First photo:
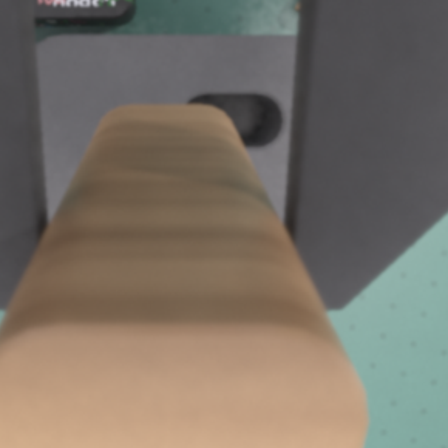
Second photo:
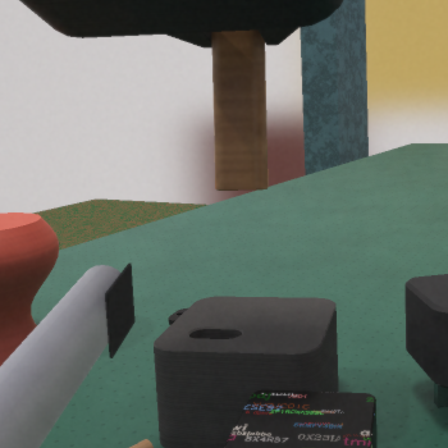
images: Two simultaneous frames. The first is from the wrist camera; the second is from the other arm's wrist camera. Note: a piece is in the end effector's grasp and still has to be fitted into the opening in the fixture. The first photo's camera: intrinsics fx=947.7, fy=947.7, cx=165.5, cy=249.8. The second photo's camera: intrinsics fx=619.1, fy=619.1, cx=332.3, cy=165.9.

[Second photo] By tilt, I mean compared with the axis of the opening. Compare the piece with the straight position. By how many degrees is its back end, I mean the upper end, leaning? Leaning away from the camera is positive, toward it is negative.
+5°
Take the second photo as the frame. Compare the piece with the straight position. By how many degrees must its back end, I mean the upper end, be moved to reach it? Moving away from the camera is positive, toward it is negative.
-5°
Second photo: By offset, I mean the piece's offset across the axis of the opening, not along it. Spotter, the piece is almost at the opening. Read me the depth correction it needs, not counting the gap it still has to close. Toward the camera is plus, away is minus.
-4 mm
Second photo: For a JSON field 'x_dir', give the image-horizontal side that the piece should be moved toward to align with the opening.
left
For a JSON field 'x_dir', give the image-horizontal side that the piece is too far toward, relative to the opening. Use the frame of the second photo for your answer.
right
